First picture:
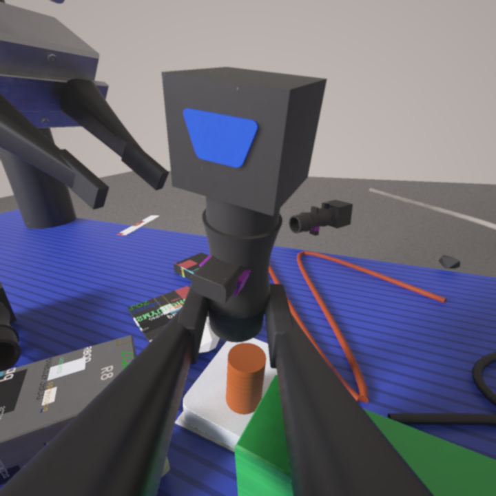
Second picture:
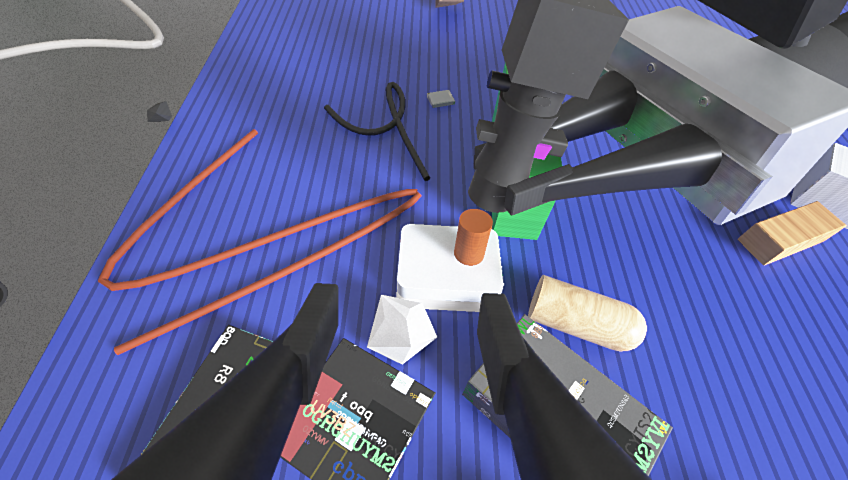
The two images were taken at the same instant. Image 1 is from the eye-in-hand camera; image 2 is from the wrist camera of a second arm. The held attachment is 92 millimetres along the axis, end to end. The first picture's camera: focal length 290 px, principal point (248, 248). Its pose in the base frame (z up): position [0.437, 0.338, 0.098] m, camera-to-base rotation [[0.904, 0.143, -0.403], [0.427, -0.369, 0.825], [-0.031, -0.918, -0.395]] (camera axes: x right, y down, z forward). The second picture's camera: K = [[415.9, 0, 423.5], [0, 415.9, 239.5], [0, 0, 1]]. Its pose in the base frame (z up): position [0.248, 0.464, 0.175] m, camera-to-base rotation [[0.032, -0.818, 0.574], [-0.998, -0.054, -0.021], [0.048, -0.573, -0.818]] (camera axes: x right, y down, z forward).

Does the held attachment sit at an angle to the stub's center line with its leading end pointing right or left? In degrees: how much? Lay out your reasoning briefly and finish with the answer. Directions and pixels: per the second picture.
Leading end at (490, 197)
50 mm back along its center line: (528, 105)
If it were straight, that would be at (511, 107)
The difference has a component of 16.8 px right
At about 2.46 px/mm, that's 16.8 / 2.46 = 6.8 mm
Its tail end leans asin(6.8 / 50) = 8° that way, so its leading end points left
Answer: Left, 8°
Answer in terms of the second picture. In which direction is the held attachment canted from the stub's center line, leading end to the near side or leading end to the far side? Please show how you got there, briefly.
If it were straight, the held attachment would be seen about 48° from end-on
It's seen about 55° from end-on
Its tail end leans 55 - 48 = 7° to the far side, so its leading end points to the near side
Answer: Near side
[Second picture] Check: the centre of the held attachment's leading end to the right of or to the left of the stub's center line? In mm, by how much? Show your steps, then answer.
Leading end at (490, 197), stub at (476, 220)
Gap along the axis ≈ 22.5 mm
Pushed straight on, it lands at (483, 227)
Its miss has a component of 8.7 px right
Scale that way ≈ 1.86 px/mm
Offset = 8.7 / 1.86 = 4.7 mm
Answer: Right, 4.7 mm
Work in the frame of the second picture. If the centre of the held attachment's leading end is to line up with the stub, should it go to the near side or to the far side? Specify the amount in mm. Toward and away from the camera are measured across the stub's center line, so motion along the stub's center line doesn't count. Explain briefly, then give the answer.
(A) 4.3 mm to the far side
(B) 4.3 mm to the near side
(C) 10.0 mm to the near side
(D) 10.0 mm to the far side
The second picture: leading end at (490, 197), stub at (476, 220)
The first picture: leading end at (236, 320), stub at (247, 356)
Let g be the gap along the axis, d the offset away from the second picture's camera, and s the offset to the right in the second picture
s ≈ 4.7 mm
In the second picture it looks 12.8 mm out along the axis: 0.71 g + 0.71 d - 0.01 s = 12.8
In the first picture it looks 14.4 mm out along the axis: 0.69 g - 0.41 d - 0.6 s = 14.4
Solving: g = 22.4 mm, d = -4.3 mm
Answer: A
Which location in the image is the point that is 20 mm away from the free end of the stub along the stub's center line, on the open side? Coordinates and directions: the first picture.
(249, 323)
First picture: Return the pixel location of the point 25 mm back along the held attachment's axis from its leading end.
(238, 276)
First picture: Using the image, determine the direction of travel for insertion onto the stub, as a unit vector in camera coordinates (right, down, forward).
[-0.07, 0.90, 0.44]
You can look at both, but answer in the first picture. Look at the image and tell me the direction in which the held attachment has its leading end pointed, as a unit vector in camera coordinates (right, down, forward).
[-0.06, 0.81, 0.59]
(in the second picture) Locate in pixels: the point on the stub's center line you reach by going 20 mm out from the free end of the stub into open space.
(481, 193)
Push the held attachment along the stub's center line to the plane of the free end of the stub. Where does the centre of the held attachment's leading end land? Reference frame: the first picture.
(233, 358)
